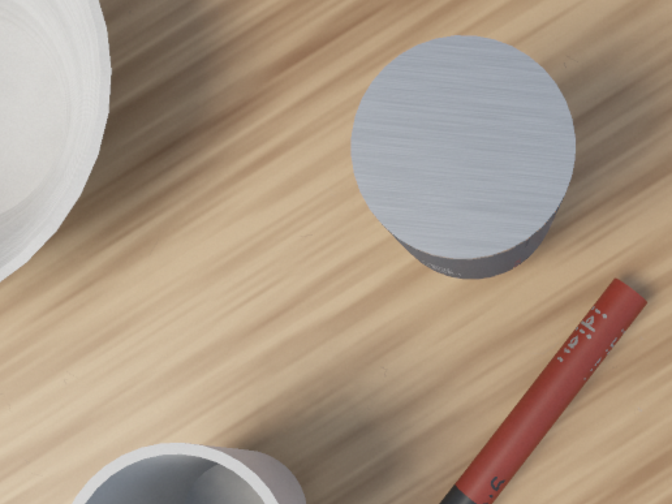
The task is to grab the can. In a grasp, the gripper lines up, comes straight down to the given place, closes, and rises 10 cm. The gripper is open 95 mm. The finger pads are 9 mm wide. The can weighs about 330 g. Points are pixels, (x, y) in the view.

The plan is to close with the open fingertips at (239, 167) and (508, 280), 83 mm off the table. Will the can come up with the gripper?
No.
